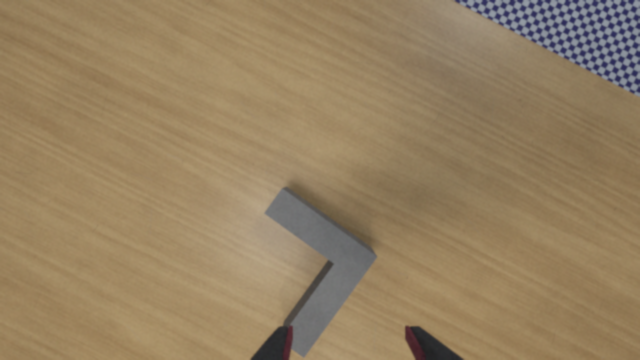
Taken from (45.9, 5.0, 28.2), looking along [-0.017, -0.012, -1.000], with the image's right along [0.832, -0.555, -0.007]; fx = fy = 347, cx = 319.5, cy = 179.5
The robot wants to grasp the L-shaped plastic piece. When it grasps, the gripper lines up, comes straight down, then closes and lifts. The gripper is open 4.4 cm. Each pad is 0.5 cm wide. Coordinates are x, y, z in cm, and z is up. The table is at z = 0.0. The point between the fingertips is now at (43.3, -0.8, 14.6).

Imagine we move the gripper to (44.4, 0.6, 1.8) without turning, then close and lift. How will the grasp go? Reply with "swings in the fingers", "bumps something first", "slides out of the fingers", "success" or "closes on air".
bumps something first

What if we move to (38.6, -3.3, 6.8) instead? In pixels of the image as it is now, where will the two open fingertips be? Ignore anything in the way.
(263, 348) and (334, 348)

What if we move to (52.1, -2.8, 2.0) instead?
(418, 213) and (476, 213)

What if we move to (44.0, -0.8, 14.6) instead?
(306, 323) and (418, 322)

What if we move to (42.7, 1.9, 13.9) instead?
(246, 278) and (352, 278)

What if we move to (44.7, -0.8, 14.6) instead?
(321, 313) and (433, 312)
